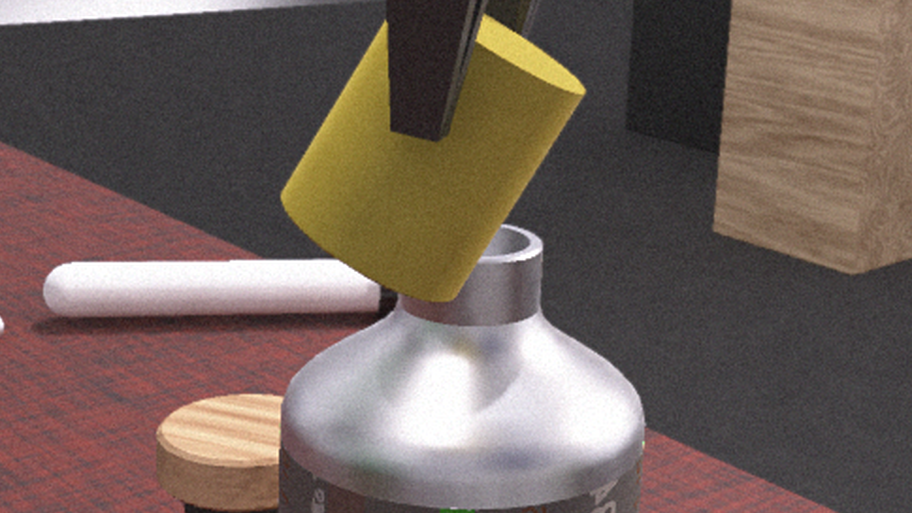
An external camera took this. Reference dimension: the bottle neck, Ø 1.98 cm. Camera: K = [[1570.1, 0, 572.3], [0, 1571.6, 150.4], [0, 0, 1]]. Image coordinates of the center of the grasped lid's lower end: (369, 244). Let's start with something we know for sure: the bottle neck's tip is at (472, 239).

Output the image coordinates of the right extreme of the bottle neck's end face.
(543, 241)

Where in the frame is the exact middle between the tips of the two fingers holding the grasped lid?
(455, 107)

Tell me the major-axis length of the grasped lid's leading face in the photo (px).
202

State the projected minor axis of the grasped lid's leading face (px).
58

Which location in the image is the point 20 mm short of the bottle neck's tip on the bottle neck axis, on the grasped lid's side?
(479, 97)

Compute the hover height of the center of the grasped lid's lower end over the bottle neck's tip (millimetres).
9

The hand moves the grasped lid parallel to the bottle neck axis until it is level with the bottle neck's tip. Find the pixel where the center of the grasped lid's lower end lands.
(366, 319)

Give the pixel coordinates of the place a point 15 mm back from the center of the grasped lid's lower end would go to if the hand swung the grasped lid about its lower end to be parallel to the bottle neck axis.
(373, 117)

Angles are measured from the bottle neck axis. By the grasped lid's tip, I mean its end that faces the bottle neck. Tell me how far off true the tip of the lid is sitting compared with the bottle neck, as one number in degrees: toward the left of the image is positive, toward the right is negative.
29°

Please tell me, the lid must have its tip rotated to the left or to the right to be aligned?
To the right.

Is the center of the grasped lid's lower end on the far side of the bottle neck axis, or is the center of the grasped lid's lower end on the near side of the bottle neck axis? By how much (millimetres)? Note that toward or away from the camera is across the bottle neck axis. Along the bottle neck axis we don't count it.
34 mm to the near side

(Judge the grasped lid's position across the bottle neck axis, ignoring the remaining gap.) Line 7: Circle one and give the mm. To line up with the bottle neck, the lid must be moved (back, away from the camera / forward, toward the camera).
Back, away from the camera, 34 mm

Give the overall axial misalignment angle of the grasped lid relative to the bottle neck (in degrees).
29
